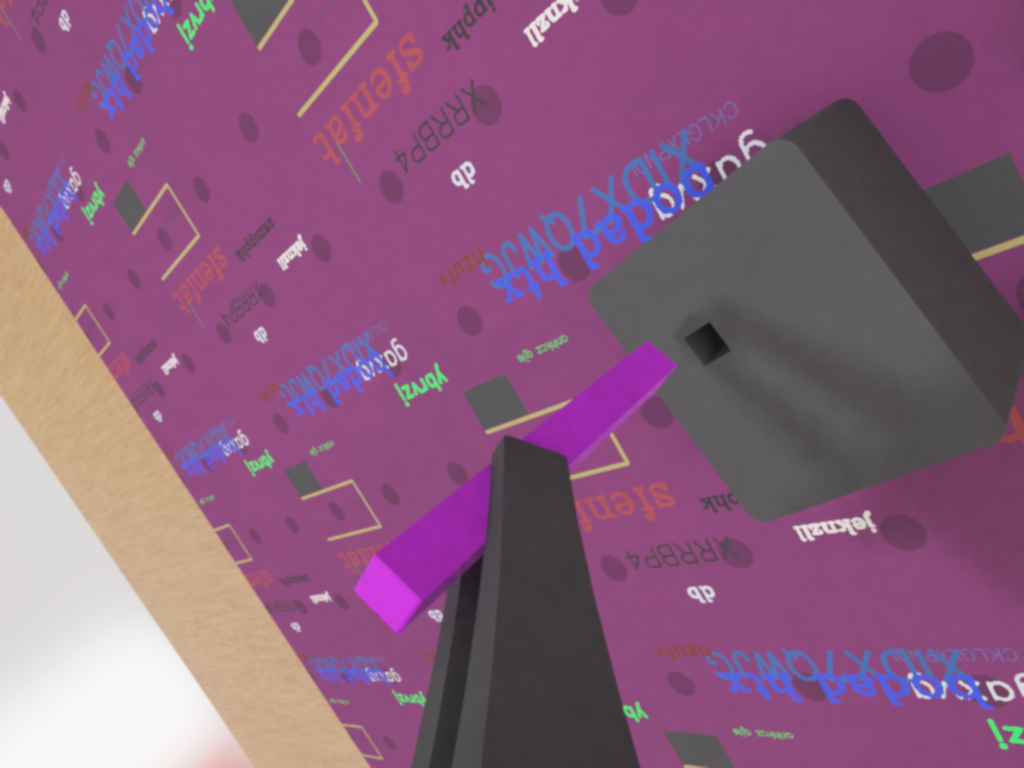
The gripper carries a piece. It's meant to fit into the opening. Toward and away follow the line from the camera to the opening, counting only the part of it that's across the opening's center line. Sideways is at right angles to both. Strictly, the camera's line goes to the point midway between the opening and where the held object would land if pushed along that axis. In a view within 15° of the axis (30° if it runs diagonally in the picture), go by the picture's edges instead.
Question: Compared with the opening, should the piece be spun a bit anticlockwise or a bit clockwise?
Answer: clockwise
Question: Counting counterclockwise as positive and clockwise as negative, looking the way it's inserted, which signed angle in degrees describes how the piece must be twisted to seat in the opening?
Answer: -17°
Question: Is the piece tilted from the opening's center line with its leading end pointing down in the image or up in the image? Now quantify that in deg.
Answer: 1 degree down
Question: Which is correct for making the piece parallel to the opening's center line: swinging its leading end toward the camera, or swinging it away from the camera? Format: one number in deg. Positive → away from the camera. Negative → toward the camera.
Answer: -9
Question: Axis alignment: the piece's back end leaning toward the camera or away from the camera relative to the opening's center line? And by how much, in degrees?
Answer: 9 degrees toward
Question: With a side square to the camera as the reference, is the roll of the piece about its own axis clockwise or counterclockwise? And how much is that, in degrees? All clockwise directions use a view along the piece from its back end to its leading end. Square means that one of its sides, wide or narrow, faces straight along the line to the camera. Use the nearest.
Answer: 10 degrees counterclockwise
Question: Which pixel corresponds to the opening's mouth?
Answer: (707, 344)
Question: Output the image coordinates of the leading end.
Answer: (652, 365)
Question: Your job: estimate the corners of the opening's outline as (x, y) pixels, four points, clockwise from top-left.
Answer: (683, 338), (709, 321), (731, 350), (704, 366)
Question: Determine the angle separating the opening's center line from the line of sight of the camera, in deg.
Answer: 34
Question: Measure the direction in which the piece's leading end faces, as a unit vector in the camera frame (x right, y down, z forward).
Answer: [0.52, -0.34, 0.79]
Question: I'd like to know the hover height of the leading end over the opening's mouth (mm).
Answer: 20
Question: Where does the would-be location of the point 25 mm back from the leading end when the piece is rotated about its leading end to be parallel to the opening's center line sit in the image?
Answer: (588, 424)
